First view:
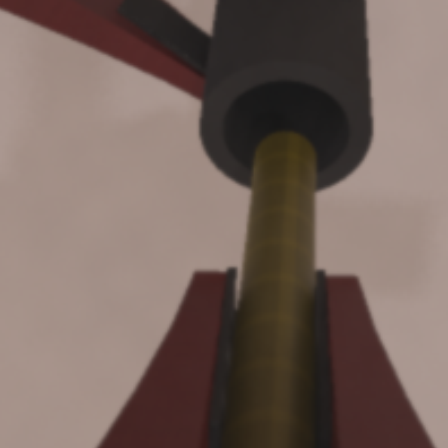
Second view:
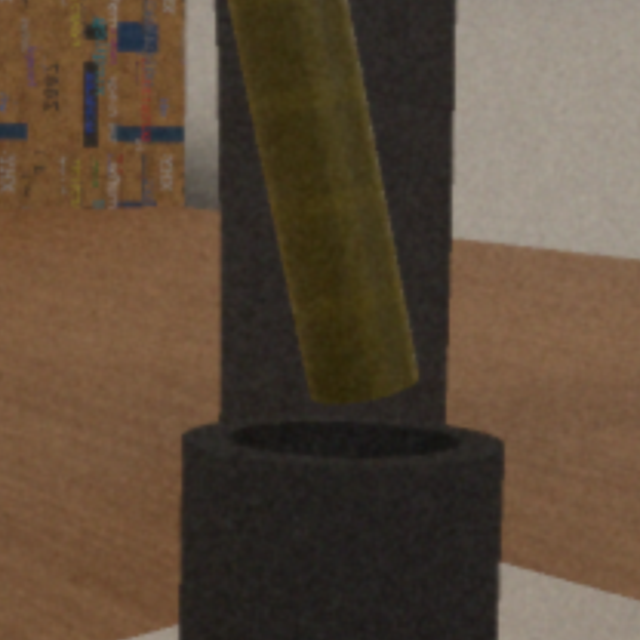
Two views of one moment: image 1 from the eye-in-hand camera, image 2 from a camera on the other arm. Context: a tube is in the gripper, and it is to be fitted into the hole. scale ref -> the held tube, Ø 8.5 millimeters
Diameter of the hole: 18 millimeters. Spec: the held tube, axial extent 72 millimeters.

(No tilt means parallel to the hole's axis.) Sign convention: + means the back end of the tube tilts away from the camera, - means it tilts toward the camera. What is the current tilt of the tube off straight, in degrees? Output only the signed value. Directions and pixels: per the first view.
-15

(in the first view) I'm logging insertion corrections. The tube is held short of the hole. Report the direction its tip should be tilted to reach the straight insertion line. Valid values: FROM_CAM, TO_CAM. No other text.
TO_CAM

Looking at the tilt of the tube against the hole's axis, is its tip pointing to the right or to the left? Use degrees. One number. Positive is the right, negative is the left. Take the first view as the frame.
1

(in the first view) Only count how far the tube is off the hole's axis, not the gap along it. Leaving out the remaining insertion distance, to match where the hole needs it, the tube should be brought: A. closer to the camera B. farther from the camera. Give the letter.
A
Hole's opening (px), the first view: [286, 131]
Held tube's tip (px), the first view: [285, 159]
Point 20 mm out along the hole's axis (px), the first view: [282, 231]
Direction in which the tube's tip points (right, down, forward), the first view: [0.00, -0.36, 0.93]
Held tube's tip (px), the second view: [364, 386]
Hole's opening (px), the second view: [343, 438]
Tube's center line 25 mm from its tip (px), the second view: [299, 61]
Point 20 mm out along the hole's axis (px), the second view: [350, 174]
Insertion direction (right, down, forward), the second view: [-0.03, 0.99, 0.10]
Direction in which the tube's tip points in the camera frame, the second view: [0.19, 0.95, 0.25]
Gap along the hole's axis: 3.9 mm
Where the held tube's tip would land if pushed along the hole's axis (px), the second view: [363, 436]
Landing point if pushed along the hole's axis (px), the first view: [286, 141]

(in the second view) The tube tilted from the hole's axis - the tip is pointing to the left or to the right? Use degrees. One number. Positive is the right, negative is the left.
13

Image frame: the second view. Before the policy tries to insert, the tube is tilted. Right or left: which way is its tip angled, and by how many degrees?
Right, 13 degrees

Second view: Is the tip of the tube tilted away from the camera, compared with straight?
Yes

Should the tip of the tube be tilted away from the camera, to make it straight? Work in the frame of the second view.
No
